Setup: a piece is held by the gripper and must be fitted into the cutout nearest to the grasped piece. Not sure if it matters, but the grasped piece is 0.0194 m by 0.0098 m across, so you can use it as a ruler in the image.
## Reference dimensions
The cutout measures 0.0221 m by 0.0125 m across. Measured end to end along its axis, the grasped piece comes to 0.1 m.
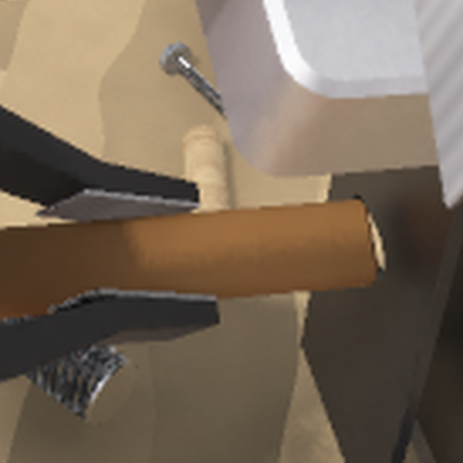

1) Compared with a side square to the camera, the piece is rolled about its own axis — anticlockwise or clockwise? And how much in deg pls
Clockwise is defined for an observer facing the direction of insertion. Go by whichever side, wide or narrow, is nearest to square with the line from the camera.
13° anticlockwise
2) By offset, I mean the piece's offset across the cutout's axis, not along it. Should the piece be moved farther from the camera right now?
Yes
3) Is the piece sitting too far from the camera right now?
No
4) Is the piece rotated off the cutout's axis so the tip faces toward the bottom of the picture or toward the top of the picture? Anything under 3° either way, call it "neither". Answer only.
neither
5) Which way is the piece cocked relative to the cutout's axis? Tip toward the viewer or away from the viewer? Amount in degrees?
2° toward
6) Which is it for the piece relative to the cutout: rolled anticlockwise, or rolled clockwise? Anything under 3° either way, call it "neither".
clockwise
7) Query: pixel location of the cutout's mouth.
(366, 236)
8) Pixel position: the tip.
(368, 241)
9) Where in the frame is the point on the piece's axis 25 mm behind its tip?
(259, 251)
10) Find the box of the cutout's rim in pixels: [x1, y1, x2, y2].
[350, 194, 383, 279]
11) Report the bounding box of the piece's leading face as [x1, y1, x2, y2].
[360, 204, 378, 280]
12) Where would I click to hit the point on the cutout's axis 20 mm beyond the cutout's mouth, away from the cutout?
(282, 245)
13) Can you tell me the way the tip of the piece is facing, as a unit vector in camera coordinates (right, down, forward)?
[0.99, -0.06, 0.15]
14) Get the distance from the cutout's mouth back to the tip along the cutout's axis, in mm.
3
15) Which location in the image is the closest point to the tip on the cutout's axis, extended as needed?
(353, 237)
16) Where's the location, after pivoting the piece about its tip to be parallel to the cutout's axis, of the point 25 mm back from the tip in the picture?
(260, 253)
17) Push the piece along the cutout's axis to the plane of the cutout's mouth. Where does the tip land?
(382, 240)
